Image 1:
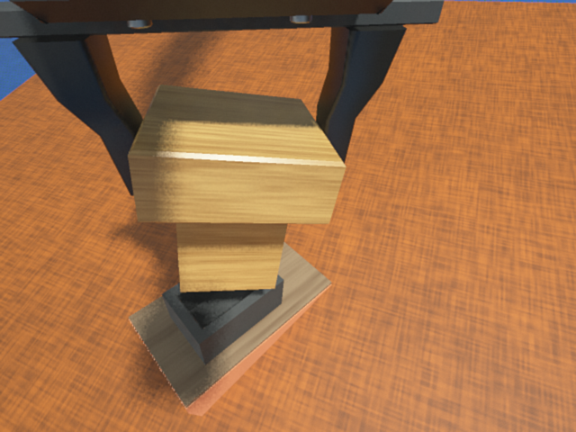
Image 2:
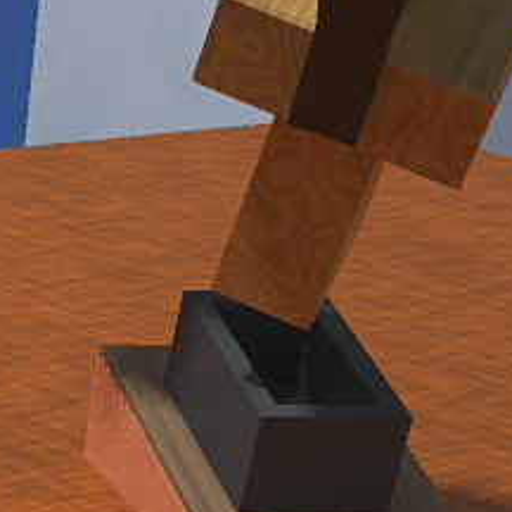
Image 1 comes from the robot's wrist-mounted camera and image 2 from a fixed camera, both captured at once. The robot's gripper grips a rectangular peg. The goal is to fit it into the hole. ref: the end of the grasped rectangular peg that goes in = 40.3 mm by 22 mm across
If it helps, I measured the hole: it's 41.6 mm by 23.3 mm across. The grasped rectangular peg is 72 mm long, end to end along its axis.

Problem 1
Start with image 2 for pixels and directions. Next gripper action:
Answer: Swing the rectangular peg's tail end 6° left and 8° to the far side, pivoting on its leading end. Twist it 34° counterclockwise, as seen from its tail end. Move the rectangular peg 6.6 mm right and 2.2 mm to the far side. Then guide it straight in.
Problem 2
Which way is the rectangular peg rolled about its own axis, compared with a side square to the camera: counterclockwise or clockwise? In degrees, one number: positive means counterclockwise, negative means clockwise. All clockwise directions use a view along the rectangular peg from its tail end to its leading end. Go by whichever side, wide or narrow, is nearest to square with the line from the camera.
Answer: -4
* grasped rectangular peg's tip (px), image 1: (228, 271)
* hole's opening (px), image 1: (224, 286)
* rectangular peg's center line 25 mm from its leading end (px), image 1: (231, 229)
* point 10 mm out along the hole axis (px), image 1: (223, 275)
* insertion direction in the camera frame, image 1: [-0.06, 0.70, 0.71]
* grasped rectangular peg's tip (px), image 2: (284, 262)
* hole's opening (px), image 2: (294, 352)
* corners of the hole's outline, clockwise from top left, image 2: (214, 303), (311, 304), (379, 403), (277, 402)
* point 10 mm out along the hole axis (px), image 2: (304, 312)
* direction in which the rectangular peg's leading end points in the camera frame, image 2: [-0.19, 0.79, 0.58]
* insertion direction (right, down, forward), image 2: [-0.12, 0.88, 0.45]
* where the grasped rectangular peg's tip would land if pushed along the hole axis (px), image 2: (263, 349)
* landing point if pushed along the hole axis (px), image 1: (231, 296)
